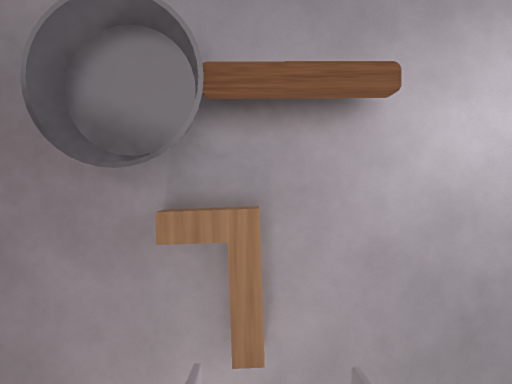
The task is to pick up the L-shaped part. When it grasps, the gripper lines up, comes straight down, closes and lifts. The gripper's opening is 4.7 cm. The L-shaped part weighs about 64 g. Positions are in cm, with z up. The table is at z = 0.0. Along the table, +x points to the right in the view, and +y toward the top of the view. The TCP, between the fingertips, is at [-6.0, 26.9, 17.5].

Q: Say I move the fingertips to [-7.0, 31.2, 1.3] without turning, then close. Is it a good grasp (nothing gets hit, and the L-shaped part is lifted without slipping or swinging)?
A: No.

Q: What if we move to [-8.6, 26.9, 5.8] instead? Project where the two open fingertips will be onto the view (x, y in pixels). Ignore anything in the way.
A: [185, 279] and [259, 281]

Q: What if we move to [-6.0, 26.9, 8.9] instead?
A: [222, 294] and [308, 296]
